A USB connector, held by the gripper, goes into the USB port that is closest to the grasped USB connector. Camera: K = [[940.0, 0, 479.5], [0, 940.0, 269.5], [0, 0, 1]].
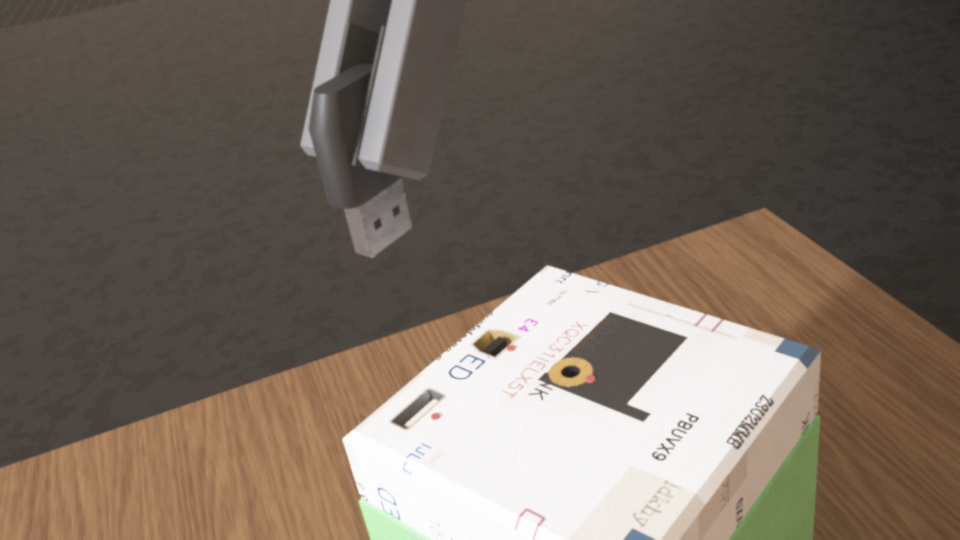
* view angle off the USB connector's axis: 60°
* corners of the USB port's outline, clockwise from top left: (390, 421), (428, 388), (444, 395), (406, 429)
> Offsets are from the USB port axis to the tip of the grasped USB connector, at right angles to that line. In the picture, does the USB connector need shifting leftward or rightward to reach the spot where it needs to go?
It needs shifting leftward.
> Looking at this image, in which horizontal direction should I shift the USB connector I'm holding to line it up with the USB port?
To the left.
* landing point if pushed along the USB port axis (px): (424, 407)
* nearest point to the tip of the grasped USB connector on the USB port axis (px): (376, 242)
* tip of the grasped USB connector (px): (384, 240)
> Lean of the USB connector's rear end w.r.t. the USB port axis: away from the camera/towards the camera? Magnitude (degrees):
0°
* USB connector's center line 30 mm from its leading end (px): (349, 96)
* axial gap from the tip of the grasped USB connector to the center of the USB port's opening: 43 mm
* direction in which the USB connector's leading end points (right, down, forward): [0.15, 0.83, 0.54]
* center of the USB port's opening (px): (417, 408)
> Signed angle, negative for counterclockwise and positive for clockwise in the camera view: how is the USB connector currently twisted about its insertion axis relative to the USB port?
-3°
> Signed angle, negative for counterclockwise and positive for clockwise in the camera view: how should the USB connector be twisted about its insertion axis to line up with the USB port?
3°
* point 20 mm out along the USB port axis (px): (399, 335)
